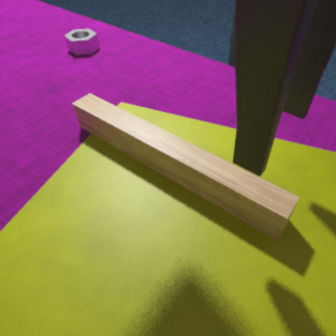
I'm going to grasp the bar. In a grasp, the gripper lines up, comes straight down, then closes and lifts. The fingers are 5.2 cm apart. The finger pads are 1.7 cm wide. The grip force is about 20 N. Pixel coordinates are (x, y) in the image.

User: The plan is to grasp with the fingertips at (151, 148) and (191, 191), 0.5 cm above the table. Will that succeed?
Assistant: No
